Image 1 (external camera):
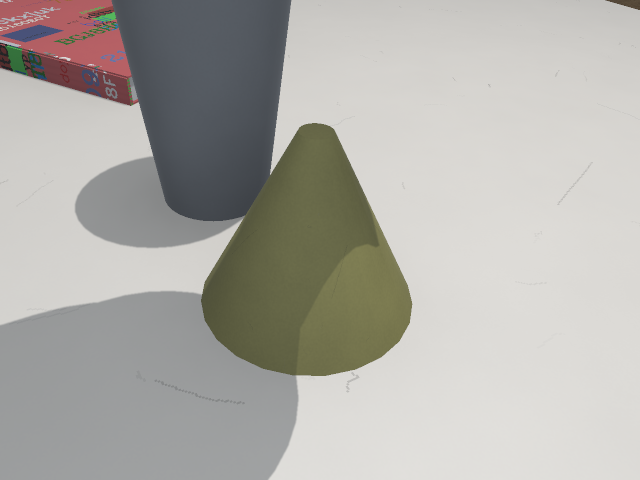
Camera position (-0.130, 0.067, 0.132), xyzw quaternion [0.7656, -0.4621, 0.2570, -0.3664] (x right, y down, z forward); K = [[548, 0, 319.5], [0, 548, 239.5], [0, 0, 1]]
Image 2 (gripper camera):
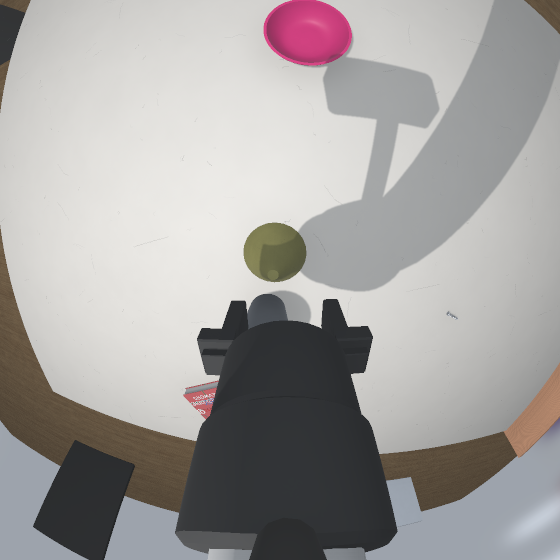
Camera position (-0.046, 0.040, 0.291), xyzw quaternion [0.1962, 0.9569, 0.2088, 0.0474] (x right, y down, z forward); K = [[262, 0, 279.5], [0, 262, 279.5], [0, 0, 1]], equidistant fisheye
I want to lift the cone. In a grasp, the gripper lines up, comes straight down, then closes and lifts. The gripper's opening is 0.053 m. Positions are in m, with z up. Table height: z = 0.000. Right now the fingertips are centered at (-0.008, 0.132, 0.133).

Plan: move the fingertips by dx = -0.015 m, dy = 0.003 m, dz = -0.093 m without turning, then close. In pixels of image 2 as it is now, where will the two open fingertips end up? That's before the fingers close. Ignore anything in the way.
(273, 263) and (324, 262)

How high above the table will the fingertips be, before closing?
0.040 m

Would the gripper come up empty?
Yes.

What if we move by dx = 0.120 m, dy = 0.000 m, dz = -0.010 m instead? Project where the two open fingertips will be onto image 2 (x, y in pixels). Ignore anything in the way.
(137, 347) and (188, 351)

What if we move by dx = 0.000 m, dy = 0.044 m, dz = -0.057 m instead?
(274, 318) and (328, 317)

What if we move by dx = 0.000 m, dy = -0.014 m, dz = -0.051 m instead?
(247, 269) and (308, 269)

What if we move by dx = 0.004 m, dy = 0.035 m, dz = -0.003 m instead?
(263, 348) and (330, 346)

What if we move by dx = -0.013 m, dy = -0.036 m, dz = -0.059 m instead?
(250, 239) and (312, 238)

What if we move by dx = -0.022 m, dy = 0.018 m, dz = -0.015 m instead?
(285, 312) and (352, 310)

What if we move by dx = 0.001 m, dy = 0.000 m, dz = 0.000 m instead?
(245, 314) and (320, 313)

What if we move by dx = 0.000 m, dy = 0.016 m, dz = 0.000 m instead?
(257, 330) and (328, 329)
